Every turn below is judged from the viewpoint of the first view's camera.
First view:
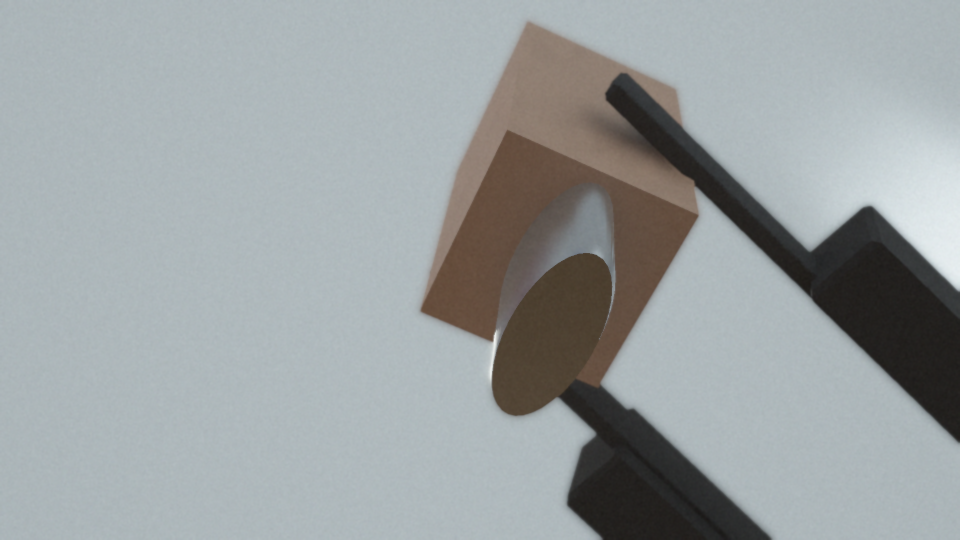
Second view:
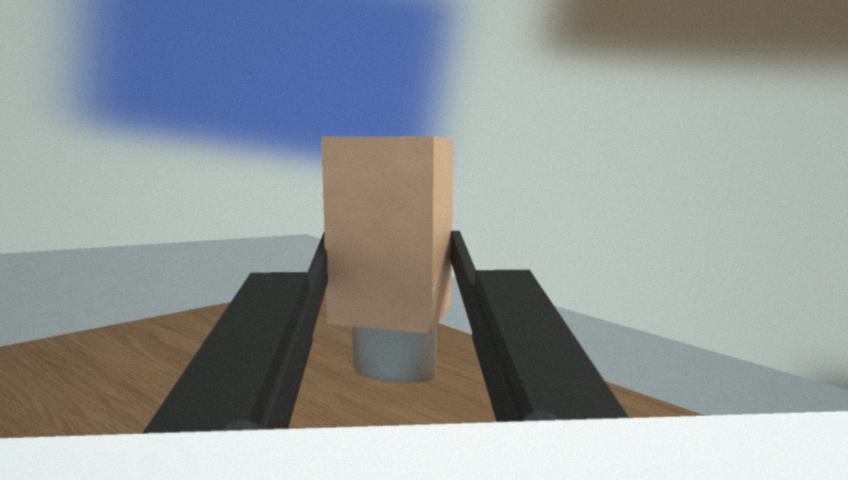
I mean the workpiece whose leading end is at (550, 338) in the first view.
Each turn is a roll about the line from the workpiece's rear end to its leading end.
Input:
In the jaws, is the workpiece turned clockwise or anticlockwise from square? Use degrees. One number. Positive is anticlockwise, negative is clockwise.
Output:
17
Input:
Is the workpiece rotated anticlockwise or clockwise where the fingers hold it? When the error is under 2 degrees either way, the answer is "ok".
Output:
Anticlockwise
